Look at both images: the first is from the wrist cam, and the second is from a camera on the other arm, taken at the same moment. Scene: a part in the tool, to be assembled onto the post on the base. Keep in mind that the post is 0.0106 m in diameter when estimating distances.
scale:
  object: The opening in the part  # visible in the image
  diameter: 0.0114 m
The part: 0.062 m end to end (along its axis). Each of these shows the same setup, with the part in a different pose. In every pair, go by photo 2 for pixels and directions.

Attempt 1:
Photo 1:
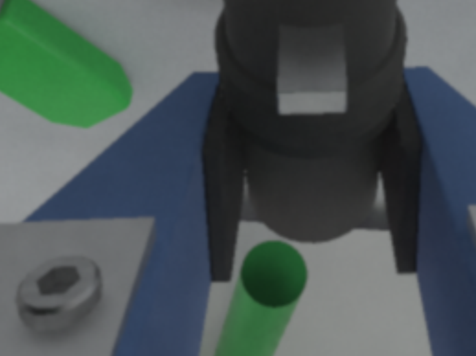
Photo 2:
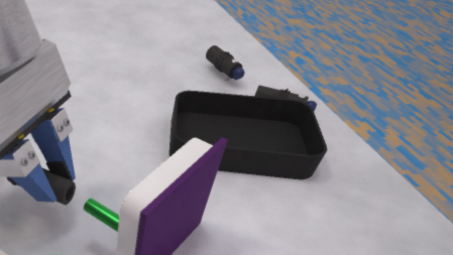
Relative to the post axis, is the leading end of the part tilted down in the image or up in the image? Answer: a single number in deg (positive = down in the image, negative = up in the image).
-10
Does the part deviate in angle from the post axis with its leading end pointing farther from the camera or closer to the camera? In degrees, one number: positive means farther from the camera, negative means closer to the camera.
8
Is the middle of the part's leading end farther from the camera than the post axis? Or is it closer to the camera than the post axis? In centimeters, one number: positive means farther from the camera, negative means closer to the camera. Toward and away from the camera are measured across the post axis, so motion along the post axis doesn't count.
0.4
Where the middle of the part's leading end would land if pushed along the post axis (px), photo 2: (90, 206)
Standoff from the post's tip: 2.1 cm

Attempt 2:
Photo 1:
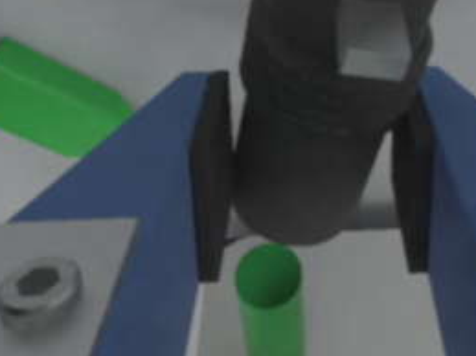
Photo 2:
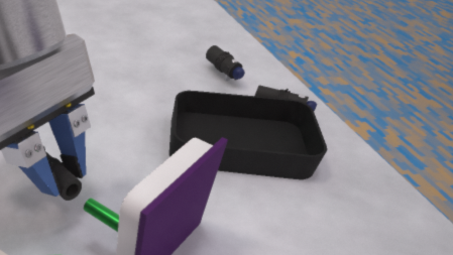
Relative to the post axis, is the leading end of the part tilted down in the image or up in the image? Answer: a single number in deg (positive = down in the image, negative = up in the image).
8
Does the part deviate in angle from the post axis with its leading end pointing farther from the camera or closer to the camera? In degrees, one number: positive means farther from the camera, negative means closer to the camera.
-9
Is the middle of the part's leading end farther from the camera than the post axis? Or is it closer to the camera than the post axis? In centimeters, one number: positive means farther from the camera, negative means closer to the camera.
0.4
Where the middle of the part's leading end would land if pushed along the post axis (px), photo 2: (92, 203)
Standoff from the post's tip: 2.0 cm

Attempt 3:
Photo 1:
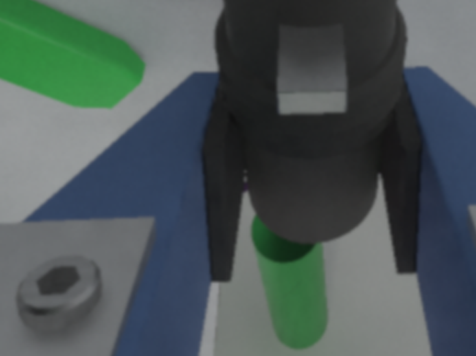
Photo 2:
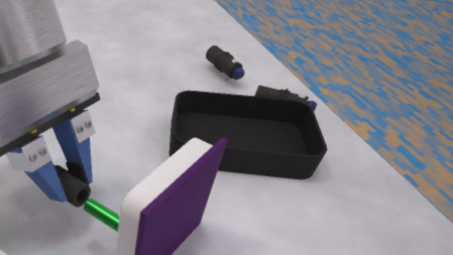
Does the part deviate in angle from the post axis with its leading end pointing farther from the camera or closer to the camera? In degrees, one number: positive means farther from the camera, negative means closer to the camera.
-3
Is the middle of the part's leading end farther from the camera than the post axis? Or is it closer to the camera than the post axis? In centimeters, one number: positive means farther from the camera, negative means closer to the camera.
0.4
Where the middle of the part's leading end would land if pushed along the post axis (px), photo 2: (92, 202)
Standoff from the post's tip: 1.0 cm

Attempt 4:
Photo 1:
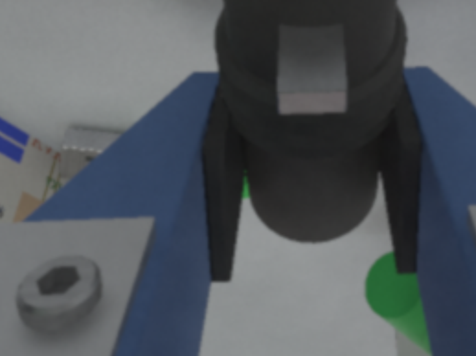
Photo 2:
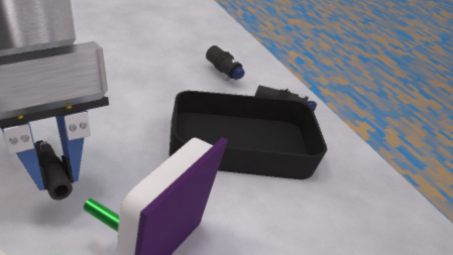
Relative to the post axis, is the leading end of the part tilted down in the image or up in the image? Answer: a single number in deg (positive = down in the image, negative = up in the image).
22
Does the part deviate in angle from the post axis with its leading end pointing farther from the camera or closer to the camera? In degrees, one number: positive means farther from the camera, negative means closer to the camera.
-17
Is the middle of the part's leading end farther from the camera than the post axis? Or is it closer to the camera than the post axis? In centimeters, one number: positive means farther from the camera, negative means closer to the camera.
0.4
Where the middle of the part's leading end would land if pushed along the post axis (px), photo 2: (88, 208)
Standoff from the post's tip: 2.8 cm
